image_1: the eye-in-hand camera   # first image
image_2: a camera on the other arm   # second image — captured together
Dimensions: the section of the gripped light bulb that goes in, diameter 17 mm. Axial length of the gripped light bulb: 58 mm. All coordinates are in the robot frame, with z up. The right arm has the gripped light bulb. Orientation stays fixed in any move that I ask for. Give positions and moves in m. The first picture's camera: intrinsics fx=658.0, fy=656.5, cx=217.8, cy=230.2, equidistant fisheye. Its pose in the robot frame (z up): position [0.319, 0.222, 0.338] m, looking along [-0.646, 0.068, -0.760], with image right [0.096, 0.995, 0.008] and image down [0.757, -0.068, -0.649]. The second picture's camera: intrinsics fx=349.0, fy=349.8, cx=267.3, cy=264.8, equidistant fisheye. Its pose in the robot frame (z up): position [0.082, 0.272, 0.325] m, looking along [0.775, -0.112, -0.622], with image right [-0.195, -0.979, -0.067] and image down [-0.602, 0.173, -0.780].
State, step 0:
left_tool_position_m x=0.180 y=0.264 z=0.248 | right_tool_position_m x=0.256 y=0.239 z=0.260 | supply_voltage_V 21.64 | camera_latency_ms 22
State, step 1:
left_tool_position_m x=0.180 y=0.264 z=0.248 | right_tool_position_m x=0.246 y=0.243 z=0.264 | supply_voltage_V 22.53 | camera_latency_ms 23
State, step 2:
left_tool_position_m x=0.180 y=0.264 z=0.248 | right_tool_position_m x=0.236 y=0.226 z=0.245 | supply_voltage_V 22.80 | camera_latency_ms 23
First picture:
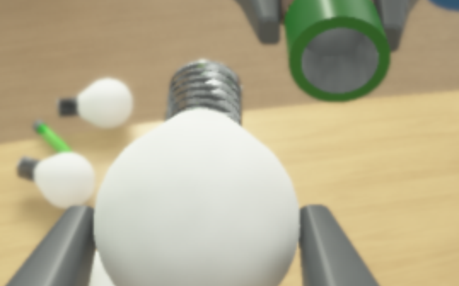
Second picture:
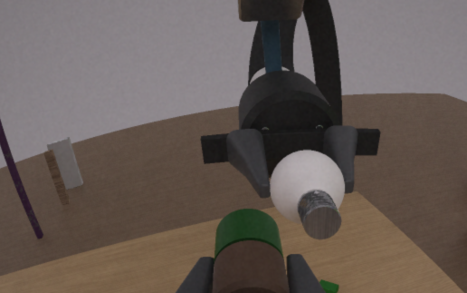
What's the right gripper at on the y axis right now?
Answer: 0.226 m
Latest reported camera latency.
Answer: 23 ms
